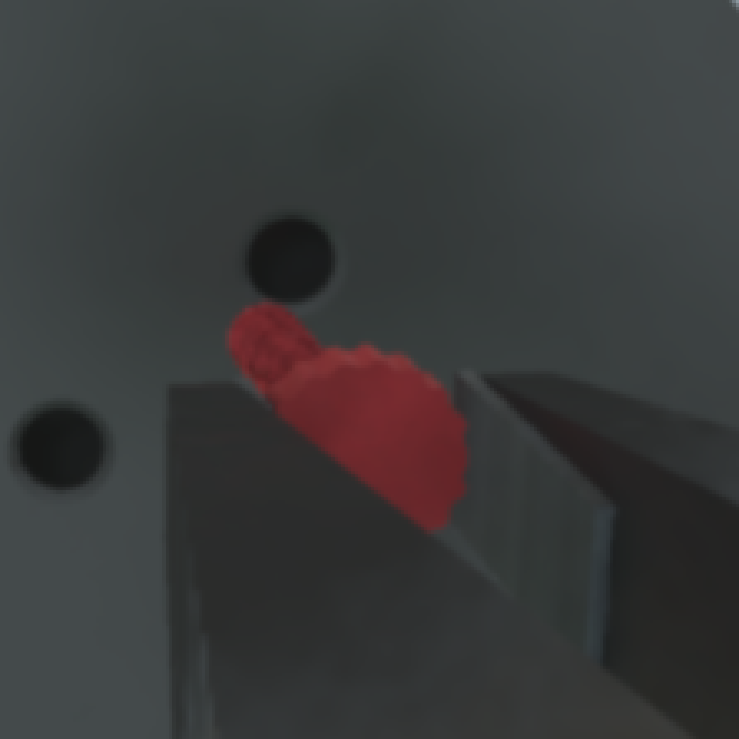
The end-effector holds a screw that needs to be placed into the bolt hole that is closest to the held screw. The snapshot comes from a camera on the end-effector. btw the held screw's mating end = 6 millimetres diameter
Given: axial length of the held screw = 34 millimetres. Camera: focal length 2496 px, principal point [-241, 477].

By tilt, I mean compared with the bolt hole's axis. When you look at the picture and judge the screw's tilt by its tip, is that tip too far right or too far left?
The tip is too far left.
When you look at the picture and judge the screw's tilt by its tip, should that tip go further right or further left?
The tip should go further right.
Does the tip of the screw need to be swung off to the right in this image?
Yes.
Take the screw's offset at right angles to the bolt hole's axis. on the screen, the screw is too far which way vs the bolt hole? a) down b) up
a
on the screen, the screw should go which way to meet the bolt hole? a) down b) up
b
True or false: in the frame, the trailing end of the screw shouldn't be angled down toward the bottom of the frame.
True
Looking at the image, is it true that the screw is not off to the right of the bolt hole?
Yes
